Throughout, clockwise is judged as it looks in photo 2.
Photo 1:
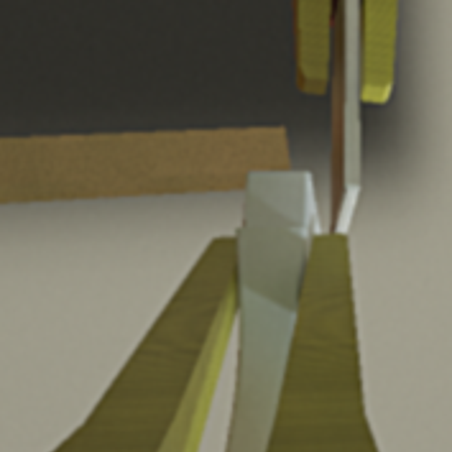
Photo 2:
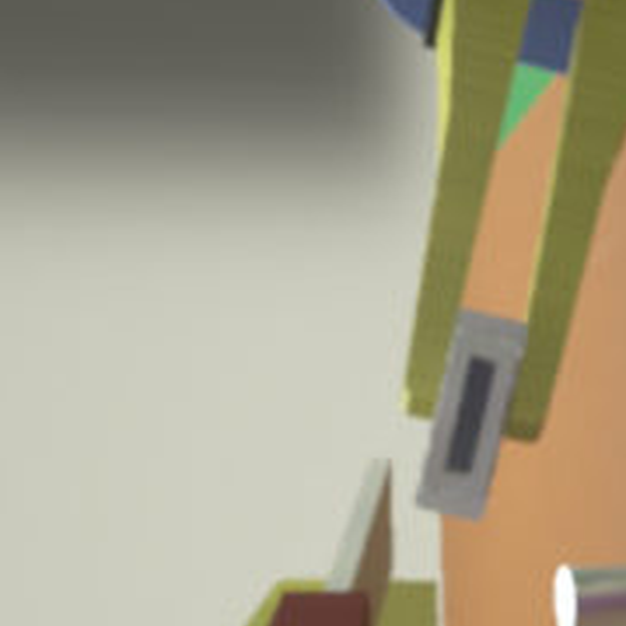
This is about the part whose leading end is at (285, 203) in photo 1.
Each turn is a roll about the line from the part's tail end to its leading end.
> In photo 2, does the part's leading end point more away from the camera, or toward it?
Toward
